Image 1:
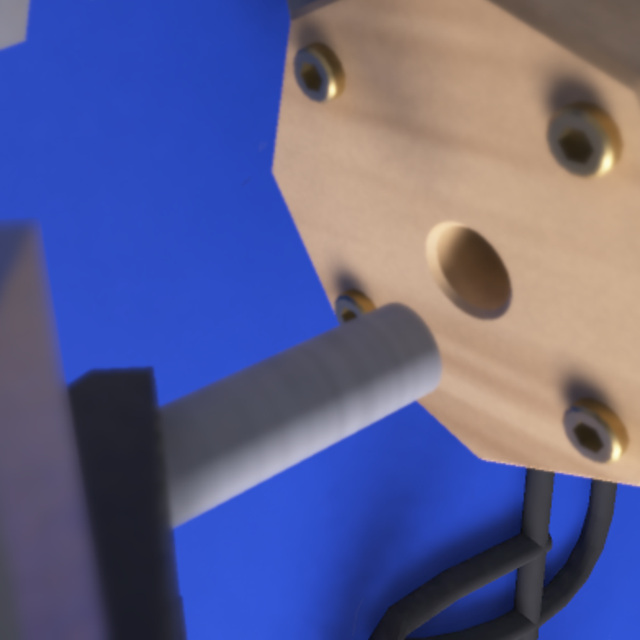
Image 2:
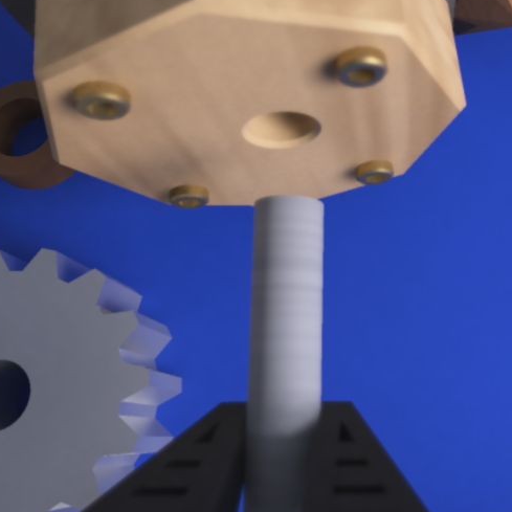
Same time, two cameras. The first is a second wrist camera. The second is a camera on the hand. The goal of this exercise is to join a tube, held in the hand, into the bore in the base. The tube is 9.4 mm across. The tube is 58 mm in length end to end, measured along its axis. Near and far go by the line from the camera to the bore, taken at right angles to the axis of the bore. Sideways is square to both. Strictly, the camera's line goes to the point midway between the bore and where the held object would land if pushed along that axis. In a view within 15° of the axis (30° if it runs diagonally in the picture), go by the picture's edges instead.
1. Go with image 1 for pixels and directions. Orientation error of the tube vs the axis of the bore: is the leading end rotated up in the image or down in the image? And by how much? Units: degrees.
down, 8 degrees
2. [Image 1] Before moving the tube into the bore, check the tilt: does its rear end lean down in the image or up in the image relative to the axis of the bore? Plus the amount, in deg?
up, 8 degrees
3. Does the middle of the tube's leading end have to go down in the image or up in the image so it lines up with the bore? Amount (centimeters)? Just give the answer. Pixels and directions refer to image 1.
up, 0.3 cm
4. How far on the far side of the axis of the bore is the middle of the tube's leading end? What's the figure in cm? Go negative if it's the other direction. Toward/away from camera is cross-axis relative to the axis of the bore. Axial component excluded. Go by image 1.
-0.2
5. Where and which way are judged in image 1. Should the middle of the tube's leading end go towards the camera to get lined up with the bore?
no
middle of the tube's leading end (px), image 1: (407, 347)
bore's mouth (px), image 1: (467, 271)
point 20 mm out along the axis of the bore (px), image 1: (332, 366)
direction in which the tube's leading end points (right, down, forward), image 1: [0.80, -0.27, 0.53]
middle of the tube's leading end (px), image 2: (289, 204)
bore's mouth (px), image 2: (282, 130)
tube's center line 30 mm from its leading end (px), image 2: (283, 431)
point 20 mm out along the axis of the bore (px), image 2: (293, 260)
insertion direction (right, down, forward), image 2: [-0.13, -0.95, 0.30]
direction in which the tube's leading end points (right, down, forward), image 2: [-0.01, -0.98, 0.22]
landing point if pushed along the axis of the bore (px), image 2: (281, 120)
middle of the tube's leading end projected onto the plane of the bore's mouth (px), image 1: (492, 285)
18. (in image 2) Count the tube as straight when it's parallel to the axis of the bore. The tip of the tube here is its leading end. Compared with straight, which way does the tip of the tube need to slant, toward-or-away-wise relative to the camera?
Away from the camera
